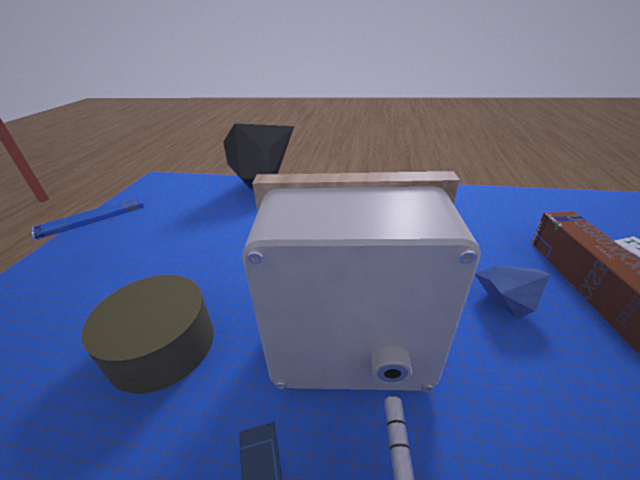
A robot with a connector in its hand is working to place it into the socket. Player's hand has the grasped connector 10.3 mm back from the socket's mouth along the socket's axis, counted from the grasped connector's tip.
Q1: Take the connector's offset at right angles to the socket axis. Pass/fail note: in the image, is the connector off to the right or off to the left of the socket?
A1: Off to the left
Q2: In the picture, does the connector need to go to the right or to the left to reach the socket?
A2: It needs to go to the right.
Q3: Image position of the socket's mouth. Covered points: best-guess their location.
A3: [392, 373]
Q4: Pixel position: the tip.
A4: [392, 398]
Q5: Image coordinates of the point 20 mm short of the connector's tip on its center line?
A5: [401, 459]
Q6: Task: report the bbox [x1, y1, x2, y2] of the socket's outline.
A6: [383, 368, 401, 378]
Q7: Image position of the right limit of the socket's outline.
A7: [401, 373]
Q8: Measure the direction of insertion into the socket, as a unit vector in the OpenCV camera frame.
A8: [0.04, -0.58, 0.81]
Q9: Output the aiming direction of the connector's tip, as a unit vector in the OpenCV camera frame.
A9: [0.04, -0.59, 0.80]
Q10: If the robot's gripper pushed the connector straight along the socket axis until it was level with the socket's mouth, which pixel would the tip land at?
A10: [388, 373]
